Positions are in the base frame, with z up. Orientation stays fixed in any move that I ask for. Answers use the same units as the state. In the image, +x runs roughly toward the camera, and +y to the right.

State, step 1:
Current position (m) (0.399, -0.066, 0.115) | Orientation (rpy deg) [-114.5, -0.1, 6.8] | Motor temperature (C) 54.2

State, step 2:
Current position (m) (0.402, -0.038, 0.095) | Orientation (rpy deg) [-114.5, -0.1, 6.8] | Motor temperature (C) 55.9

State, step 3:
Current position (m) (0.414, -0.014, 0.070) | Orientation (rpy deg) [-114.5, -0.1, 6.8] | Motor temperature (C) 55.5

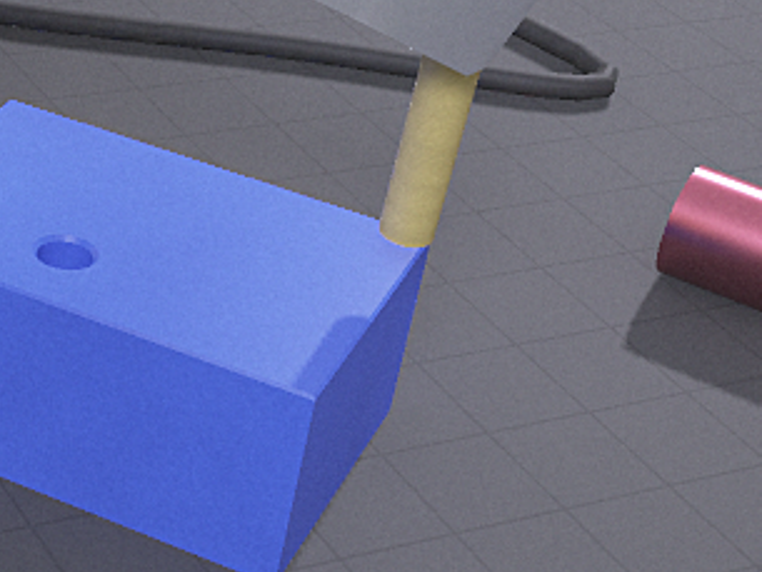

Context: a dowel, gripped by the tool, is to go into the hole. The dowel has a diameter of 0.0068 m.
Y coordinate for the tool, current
-0.014
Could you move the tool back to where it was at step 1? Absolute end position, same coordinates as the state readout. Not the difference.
(0.399, -0.066, 0.115)
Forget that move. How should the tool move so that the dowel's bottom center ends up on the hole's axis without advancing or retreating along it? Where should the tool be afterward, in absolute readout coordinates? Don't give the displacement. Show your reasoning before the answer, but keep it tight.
Now at (0.414, -0.014, 0.070)
Move by (0.000, -0.041, 0.000)
x: 0.414 + 0.000 = 0.414
y: -0.014 - 0.041 = -0.055
z: 0.070 + 0.000 = 0.070
Answer: (0.414, -0.055, 0.070)
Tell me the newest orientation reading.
[-114.5, -0.1, 6.8]
